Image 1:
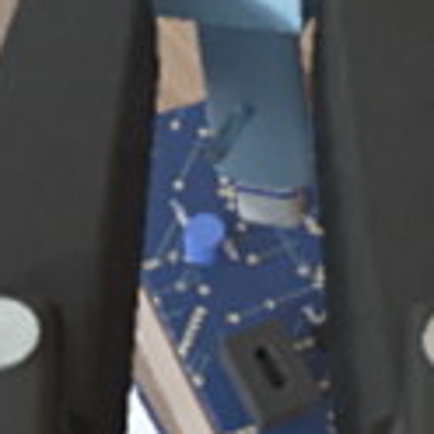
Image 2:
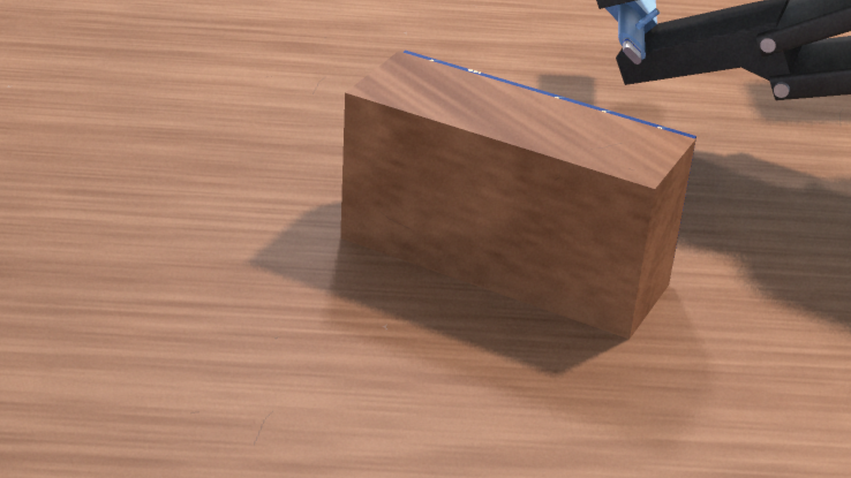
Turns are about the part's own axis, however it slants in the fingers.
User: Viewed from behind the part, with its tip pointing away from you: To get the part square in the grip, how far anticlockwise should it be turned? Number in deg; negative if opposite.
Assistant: 23
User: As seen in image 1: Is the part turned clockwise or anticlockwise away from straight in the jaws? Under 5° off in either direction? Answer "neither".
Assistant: Clockwise
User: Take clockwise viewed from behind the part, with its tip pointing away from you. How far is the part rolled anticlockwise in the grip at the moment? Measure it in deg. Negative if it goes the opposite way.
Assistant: -23
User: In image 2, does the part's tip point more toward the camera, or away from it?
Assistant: Toward
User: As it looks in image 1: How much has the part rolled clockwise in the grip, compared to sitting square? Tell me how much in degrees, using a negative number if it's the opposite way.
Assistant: 23
